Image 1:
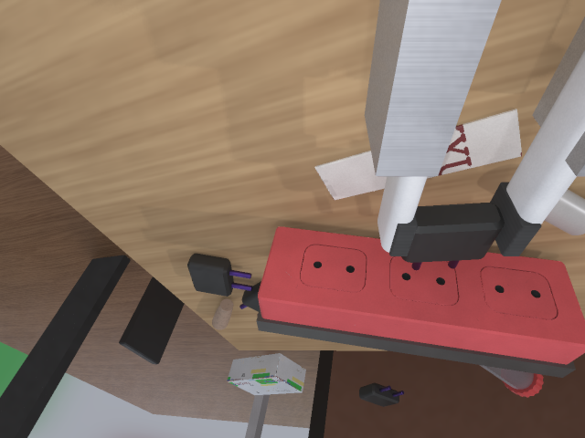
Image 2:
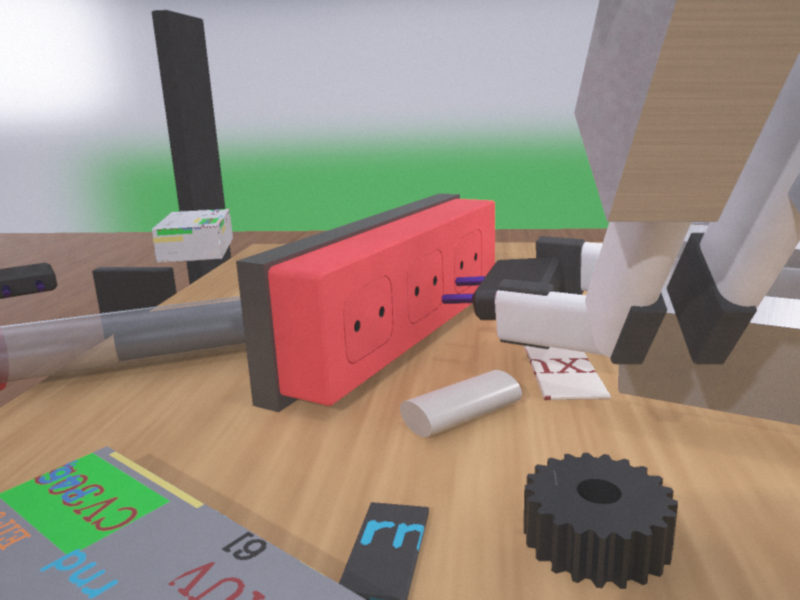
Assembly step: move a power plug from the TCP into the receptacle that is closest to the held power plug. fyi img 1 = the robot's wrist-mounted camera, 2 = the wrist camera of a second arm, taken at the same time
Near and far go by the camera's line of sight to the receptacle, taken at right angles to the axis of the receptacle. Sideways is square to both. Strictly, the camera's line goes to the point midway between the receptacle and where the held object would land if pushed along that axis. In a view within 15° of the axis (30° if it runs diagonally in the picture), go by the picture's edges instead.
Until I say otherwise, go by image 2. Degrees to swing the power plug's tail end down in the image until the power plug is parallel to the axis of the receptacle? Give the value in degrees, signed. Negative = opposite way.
+8.2
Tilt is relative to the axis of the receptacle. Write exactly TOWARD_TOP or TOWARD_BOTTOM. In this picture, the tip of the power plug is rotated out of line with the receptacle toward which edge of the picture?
TOWARD_BOTTOM
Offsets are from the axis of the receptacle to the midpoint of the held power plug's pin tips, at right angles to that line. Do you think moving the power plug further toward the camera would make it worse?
Yes
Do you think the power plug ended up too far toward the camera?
Yes
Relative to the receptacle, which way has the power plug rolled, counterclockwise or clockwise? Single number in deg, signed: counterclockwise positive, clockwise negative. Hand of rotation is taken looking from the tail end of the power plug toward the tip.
+9.1
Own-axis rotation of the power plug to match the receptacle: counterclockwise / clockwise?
Clockwise
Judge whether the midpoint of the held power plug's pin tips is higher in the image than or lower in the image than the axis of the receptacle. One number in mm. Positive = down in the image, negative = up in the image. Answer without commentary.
+0.7
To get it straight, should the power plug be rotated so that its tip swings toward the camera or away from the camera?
Away from the camera
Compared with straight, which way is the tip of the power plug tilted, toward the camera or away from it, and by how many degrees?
Toward the camera, 1.7°
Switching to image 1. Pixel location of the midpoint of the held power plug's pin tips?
[433, 266]
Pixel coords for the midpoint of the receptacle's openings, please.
[423, 278]
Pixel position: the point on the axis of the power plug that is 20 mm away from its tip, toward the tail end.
[441, 247]
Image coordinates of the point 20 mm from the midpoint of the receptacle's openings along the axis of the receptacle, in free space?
[432, 258]
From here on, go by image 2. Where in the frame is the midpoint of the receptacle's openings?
[426, 285]
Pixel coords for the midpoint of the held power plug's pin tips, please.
[449, 290]
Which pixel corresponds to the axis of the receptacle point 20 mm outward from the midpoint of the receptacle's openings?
[465, 290]
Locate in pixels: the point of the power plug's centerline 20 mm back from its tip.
[491, 288]
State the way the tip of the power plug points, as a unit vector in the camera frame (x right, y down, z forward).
[-0.90, 0.02, 0.44]
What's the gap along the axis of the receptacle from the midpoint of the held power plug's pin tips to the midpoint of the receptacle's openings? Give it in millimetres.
13.3 mm
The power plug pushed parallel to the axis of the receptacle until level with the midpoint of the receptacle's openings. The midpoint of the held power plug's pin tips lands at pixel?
[423, 287]
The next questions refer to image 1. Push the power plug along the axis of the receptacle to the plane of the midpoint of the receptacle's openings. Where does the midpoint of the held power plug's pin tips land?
[427, 279]
